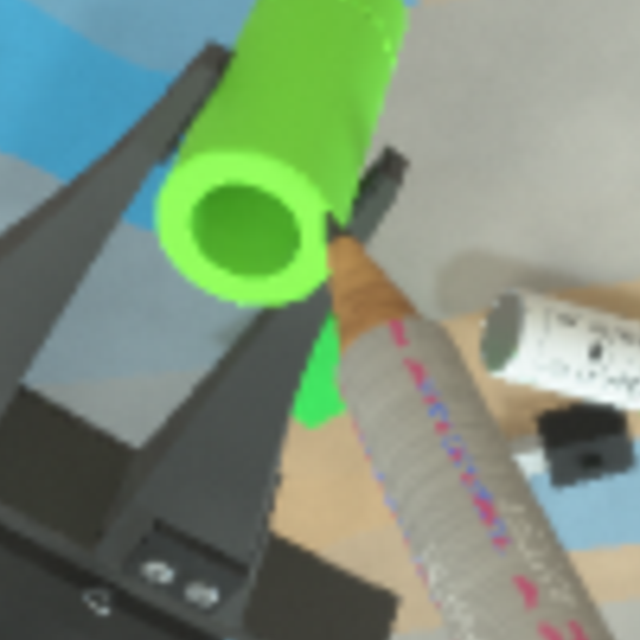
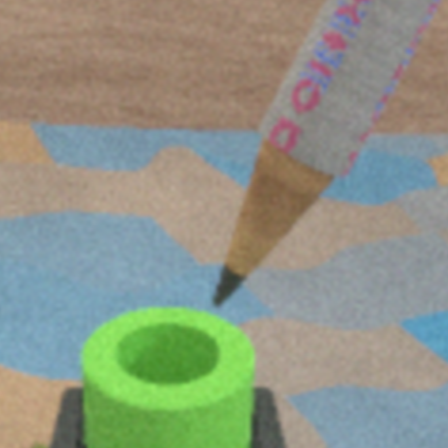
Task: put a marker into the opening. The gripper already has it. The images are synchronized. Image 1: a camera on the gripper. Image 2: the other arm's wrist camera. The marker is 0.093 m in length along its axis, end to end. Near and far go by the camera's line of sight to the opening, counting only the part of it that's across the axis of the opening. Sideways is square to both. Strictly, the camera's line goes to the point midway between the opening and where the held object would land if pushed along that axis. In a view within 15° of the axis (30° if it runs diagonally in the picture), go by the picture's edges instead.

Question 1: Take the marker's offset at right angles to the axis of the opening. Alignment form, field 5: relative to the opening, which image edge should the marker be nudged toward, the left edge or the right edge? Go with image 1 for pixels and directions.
Left edge
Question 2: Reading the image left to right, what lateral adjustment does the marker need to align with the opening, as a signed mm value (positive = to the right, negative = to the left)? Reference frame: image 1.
-8.2 mm
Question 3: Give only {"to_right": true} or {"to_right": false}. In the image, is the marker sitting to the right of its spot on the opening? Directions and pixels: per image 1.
{"to_right": true}
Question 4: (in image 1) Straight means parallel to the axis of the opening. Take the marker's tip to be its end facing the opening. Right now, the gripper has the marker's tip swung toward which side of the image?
Left
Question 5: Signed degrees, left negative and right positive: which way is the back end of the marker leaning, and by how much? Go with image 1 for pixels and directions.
+27.8°
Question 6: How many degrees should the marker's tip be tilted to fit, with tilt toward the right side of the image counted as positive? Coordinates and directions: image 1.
27.8°
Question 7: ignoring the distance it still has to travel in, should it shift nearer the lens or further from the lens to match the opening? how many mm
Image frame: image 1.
further from the lens, 7.2 mm
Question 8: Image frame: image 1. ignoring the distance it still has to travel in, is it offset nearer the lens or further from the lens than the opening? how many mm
nearer the lens, 7.2 mm
